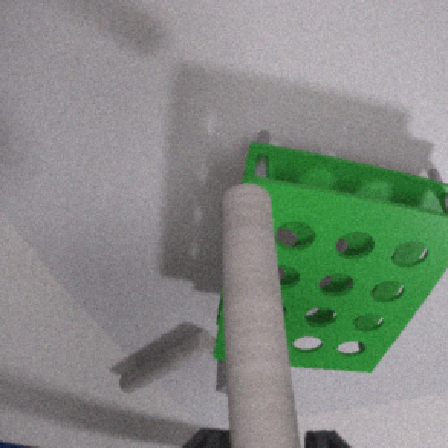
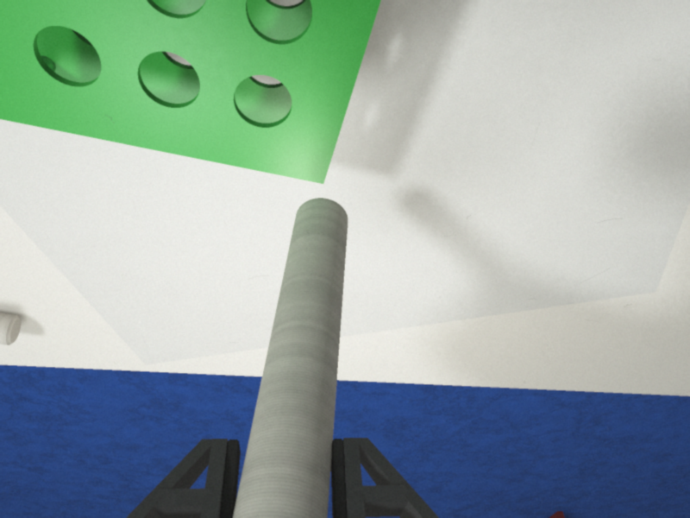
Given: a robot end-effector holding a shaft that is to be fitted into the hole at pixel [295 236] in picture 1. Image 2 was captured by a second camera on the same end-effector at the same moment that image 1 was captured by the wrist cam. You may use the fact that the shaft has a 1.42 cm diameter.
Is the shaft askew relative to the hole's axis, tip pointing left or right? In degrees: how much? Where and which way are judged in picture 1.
Left, 4.9°
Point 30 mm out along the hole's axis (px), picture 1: (298, 304)

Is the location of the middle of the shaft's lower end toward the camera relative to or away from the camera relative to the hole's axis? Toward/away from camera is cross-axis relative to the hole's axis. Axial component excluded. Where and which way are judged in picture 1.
Toward
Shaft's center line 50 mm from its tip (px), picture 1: (257, 358)
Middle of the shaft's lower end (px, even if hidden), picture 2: (322, 217)
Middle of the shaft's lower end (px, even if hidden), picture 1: (245, 198)
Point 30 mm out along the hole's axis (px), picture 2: (251, 176)
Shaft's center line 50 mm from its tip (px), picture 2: (301, 365)
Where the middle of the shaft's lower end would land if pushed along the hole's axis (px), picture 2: (322, 189)

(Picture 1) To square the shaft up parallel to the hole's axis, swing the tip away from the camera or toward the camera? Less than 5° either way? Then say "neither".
Away

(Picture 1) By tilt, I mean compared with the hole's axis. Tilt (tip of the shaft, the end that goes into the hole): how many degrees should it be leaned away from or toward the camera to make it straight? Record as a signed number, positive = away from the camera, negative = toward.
6.2°
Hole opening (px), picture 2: (262, 102)
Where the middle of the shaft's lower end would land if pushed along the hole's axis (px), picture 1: (247, 174)

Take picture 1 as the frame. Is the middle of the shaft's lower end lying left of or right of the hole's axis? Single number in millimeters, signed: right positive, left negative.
-15.8
